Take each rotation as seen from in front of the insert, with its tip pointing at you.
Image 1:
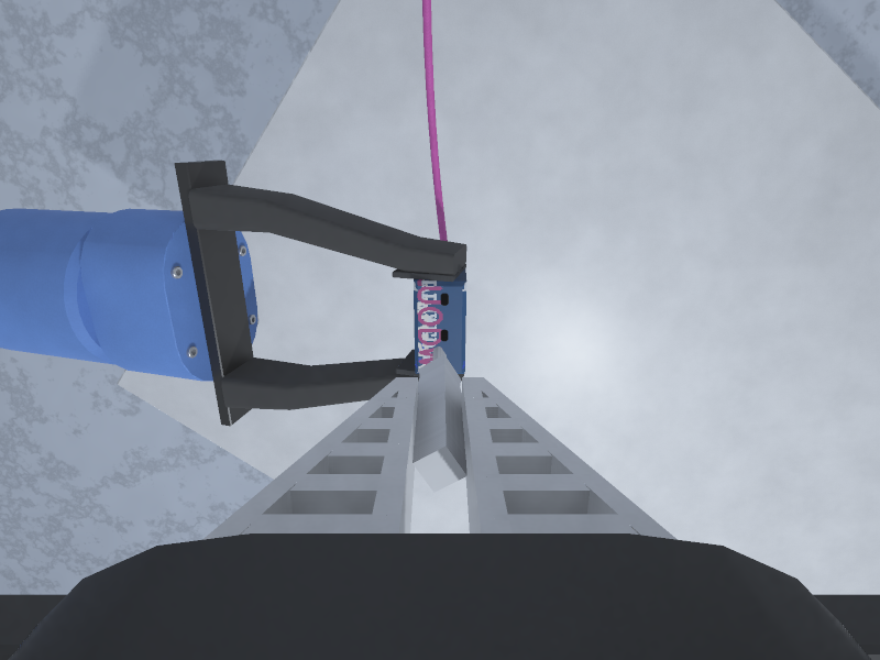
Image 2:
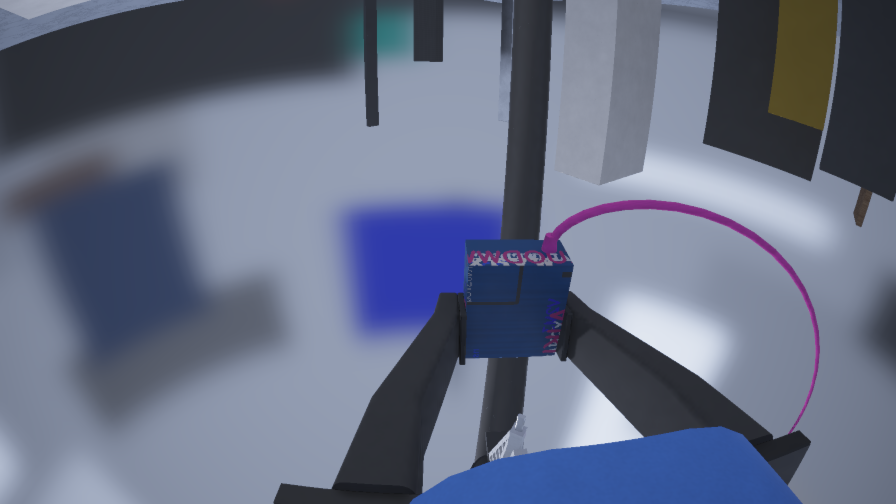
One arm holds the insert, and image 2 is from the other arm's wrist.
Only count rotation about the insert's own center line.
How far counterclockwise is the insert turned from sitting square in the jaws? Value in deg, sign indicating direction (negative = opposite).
-31
